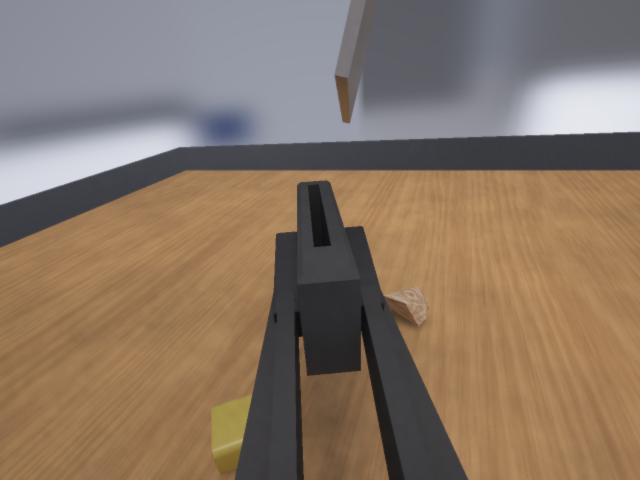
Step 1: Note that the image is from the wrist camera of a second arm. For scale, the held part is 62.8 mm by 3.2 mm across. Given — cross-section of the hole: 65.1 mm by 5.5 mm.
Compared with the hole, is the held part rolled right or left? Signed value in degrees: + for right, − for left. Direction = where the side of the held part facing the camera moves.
-11
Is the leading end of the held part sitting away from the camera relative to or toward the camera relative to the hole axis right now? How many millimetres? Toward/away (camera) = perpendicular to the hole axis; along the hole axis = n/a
toward, 8.7 mm
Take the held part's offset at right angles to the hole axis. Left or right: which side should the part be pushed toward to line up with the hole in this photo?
left
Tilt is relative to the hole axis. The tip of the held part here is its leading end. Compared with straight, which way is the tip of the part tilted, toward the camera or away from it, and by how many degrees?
Toward the camera, 15°
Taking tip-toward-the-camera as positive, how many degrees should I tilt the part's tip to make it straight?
-15 degrees
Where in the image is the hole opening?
[316, 208]
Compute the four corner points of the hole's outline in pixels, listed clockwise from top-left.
[307, 185], [318, 184], [331, 245], [313, 247]
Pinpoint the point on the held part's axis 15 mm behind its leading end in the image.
[355, 57]
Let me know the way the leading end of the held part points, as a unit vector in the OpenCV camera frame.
[-0.22, 0.95, 0.21]
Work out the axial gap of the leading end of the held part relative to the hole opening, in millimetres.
38.0 mm
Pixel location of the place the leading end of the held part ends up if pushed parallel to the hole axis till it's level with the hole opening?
[347, 215]
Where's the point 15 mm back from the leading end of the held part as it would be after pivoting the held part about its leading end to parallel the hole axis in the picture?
[342, 53]
